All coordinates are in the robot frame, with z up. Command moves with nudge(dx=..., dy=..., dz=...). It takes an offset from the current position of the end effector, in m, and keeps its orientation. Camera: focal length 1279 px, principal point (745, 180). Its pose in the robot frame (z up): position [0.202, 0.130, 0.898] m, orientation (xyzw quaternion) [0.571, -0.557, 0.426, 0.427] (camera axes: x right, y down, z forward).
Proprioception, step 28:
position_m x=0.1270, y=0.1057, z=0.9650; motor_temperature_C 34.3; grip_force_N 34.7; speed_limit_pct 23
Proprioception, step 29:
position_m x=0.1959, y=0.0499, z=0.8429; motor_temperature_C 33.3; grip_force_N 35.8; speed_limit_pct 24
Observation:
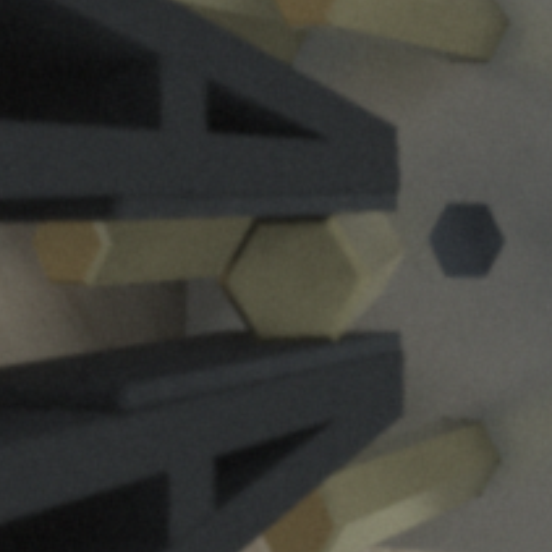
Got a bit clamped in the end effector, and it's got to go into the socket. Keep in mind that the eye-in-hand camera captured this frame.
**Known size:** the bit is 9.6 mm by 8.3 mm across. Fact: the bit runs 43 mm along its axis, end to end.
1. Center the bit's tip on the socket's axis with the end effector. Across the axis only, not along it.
nudge(dx=0.0004, dy=0.0000, dz=-0.0005)
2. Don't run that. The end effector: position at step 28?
x=0.1270, y=0.1057, z=0.9650
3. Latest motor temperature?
33.3 C
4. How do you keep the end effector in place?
nudge(dx=0.0000, dy=0.0000, dz=0.0000)
